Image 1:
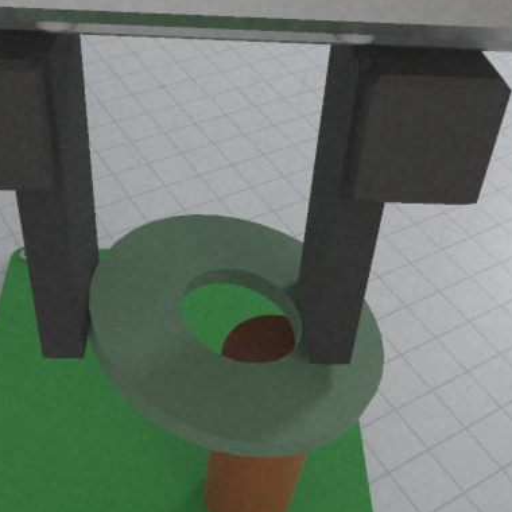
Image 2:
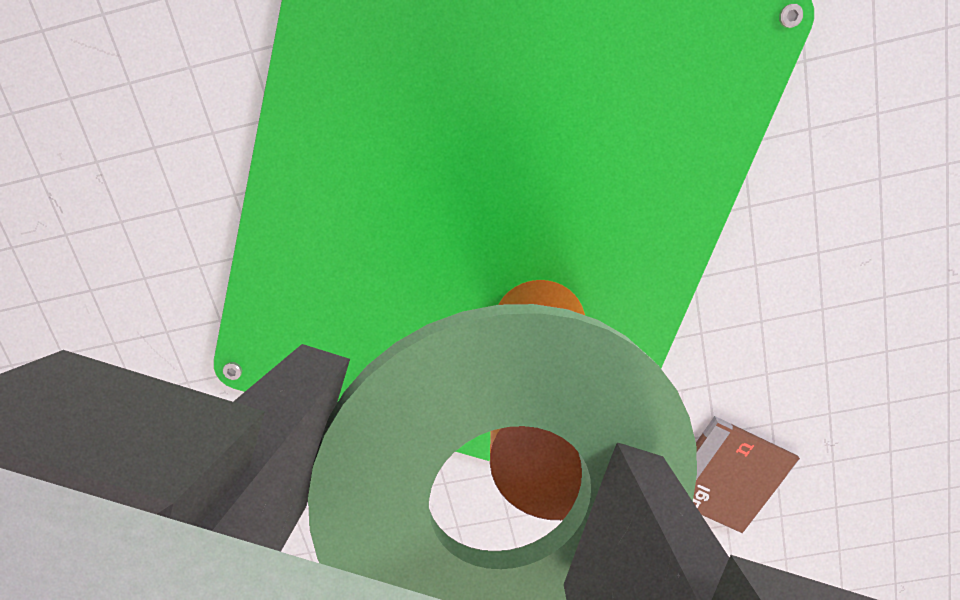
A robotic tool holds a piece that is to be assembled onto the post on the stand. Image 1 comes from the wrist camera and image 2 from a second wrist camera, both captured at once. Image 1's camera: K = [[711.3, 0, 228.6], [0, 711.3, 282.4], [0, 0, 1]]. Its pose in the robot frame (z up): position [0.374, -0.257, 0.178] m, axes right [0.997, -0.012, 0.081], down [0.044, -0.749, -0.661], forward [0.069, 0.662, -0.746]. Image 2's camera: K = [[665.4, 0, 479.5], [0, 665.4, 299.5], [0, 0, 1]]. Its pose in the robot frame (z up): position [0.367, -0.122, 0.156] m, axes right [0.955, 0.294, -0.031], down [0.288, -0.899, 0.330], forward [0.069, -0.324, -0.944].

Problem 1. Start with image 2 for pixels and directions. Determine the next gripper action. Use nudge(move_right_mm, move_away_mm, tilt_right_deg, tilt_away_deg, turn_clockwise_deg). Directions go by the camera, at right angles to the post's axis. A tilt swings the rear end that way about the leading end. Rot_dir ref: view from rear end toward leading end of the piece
nudge(8.5, 3.3, -11, 0, 0)
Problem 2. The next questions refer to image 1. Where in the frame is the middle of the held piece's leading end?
x=236, y=327
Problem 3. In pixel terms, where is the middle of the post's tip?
x=277, y=358
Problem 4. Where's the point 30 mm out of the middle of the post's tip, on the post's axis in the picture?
x=301, y=253
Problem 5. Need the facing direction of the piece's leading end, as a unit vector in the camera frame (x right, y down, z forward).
[-0.26, 0.70, 0.67]
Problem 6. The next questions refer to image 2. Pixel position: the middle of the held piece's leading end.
x=505, y=483
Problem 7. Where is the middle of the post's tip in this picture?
x=559, y=462
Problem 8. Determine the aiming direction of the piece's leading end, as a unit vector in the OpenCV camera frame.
[-0.17, -0.31, 0.94]
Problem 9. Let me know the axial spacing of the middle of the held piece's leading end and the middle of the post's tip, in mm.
9.7
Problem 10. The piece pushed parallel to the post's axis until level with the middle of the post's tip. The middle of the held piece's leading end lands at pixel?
x=505, y=447
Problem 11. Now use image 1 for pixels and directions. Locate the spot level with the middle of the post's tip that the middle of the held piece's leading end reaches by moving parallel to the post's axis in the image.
x=231, y=358
